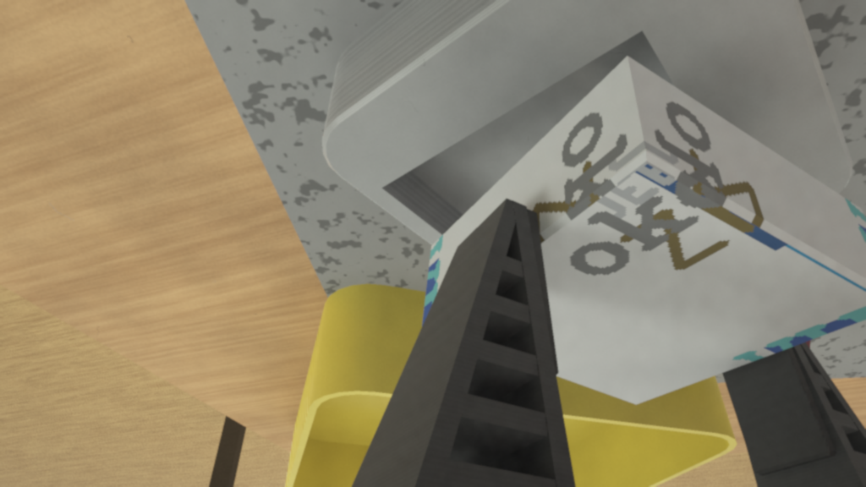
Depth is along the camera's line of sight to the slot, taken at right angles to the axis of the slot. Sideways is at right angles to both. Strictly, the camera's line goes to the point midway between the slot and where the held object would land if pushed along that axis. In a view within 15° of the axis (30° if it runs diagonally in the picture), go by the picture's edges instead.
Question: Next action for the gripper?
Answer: Tilt the held block's rear end 5 degrees right, pivoting on its leading end. Turn it 20 degrees clockwise, as seen from its rear end. Move the held block 9.9 mm left and 3.9 mm away from the camera. Then guide it straight in.
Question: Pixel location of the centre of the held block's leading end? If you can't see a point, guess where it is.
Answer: [626, 225]
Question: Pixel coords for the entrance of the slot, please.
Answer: [570, 201]
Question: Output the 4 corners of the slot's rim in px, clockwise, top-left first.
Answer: [381, 187], [642, 30], [749, 214], [527, 301]
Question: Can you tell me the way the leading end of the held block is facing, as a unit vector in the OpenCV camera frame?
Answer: [0.09, -0.80, 0.60]
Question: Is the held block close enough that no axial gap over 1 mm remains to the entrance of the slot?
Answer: no
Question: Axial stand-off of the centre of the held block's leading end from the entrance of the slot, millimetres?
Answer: 12.7 mm
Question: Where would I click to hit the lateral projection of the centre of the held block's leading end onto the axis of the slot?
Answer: [578, 247]
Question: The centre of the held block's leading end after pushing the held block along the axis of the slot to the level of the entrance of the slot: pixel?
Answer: [613, 179]
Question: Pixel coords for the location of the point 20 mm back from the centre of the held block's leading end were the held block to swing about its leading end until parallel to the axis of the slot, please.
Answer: [649, 313]
